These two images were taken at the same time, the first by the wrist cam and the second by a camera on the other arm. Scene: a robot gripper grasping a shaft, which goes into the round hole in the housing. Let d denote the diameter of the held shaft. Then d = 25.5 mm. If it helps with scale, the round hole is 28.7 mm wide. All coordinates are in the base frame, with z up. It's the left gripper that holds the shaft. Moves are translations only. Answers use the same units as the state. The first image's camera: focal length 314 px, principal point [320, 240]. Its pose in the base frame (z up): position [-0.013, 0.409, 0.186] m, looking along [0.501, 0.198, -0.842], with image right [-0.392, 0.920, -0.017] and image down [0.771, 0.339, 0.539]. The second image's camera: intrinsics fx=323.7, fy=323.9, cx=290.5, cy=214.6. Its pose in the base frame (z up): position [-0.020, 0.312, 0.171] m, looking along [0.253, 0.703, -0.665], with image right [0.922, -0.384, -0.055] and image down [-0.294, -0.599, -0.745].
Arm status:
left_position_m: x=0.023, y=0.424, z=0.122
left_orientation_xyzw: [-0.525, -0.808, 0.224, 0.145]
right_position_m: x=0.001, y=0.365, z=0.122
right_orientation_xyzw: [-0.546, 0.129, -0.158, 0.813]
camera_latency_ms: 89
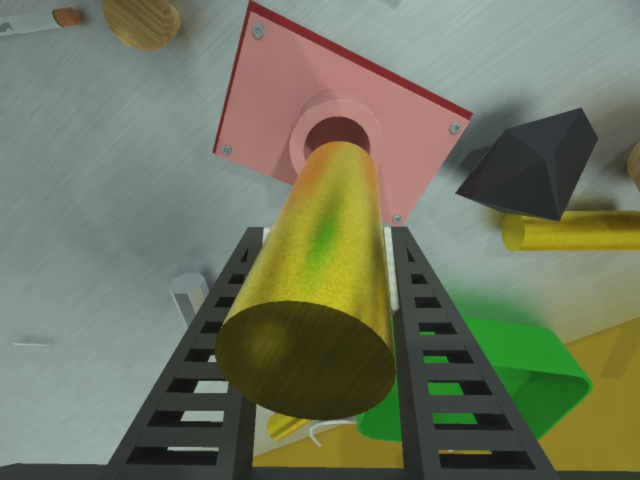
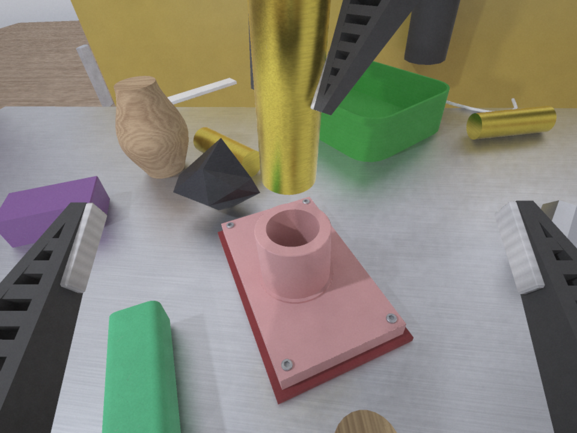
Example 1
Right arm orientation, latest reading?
[-0.546, 0.129, -0.158, 0.813]
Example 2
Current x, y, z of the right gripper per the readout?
x=0.001, y=0.365, z=0.122
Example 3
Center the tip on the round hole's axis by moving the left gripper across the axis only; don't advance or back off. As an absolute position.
x=0.023, y=0.424, z=0.122
